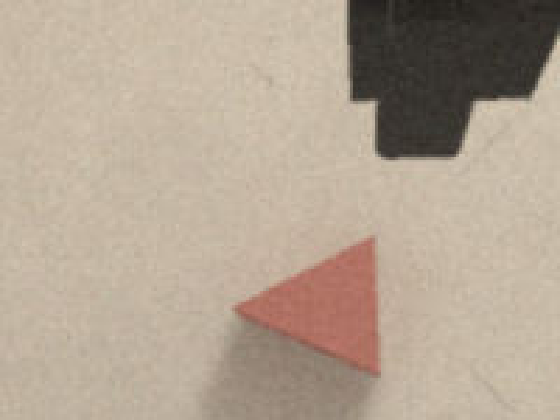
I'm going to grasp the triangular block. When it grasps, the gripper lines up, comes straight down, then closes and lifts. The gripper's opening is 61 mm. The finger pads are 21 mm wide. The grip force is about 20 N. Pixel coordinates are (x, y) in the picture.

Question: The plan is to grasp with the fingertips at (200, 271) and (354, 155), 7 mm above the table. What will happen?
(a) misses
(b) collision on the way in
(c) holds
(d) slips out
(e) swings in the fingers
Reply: a
